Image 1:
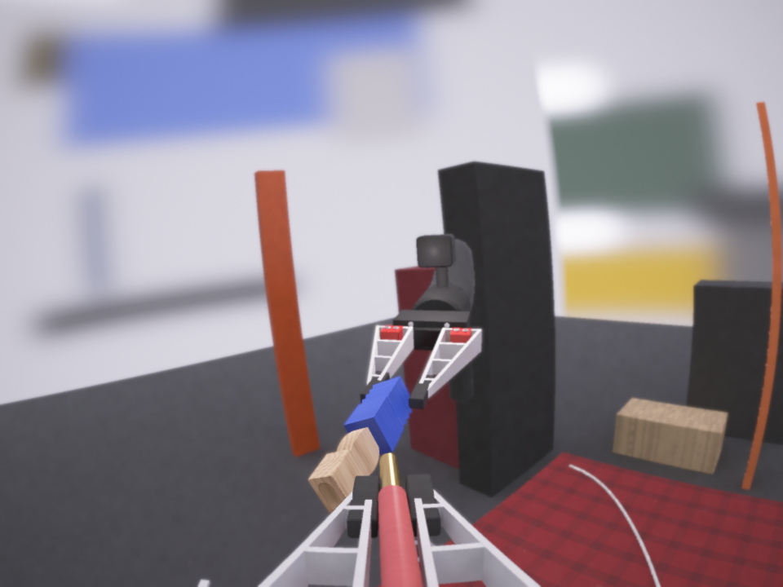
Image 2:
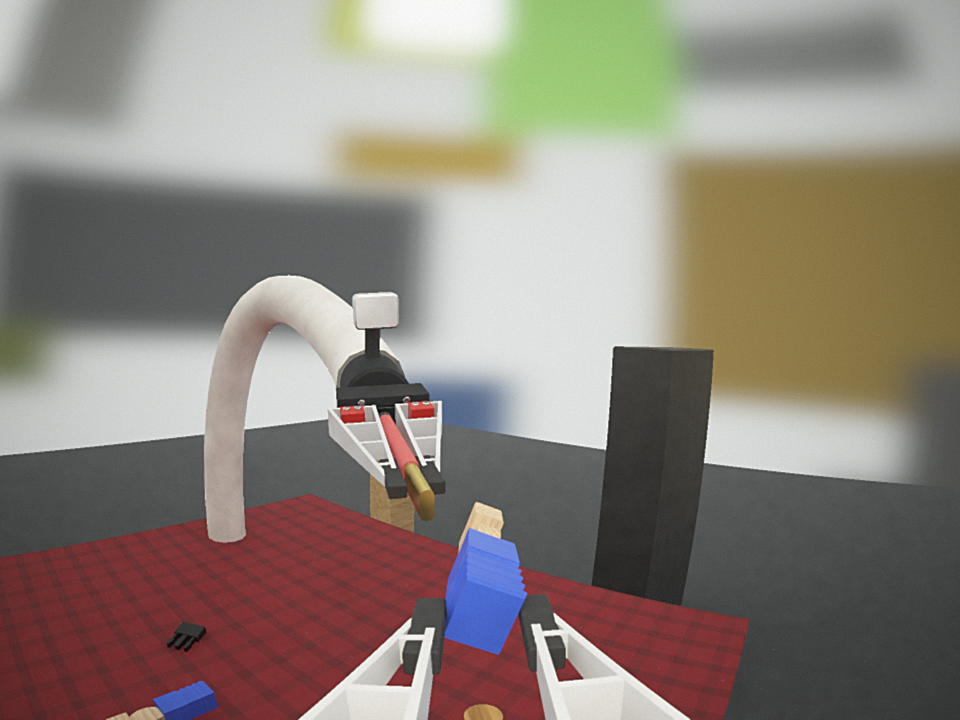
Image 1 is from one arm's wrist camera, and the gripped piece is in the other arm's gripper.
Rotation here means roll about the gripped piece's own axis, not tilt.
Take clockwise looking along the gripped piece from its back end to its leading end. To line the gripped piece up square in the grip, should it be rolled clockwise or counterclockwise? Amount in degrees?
23 degrees counterclockwise
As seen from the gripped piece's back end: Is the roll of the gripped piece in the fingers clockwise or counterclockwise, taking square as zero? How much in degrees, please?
23 degrees clockwise
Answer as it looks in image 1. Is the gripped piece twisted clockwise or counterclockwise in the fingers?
Counterclockwise
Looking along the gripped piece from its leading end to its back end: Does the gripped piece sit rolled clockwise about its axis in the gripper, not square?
No
